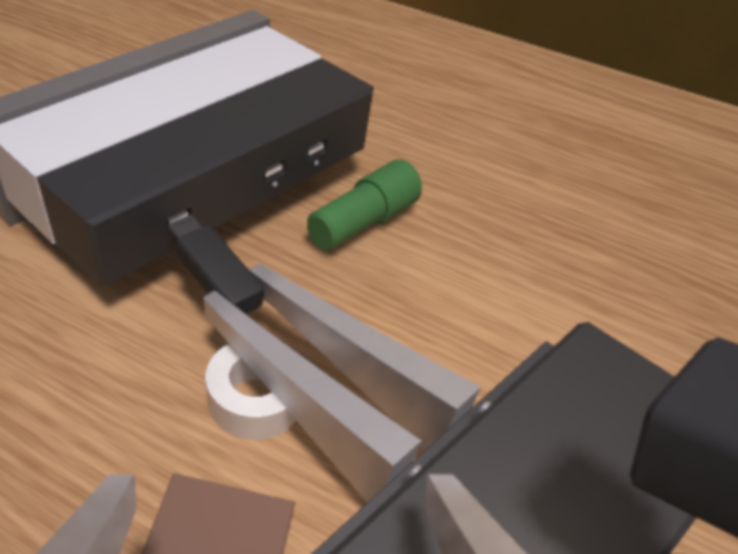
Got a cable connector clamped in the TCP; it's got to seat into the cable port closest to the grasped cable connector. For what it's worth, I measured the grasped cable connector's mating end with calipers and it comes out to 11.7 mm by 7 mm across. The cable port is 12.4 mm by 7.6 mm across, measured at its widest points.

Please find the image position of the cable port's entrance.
(180, 219)
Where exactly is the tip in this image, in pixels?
(180, 224)
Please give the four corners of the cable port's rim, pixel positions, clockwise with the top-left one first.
(167, 218), (191, 206), (192, 221), (168, 233)
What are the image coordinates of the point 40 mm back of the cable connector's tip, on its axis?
(233, 288)
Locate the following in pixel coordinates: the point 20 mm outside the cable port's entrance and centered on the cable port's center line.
(210, 244)
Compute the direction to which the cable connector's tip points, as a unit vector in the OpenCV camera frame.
[-0.58, -0.71, 0.40]
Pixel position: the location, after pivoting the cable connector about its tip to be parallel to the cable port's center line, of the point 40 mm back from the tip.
(243, 276)
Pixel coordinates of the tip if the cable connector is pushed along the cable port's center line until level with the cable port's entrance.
(177, 222)
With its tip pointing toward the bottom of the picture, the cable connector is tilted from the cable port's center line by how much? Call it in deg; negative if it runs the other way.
-9
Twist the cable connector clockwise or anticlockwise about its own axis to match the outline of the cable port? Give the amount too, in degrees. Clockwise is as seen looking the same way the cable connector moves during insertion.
clockwise, 1 deg
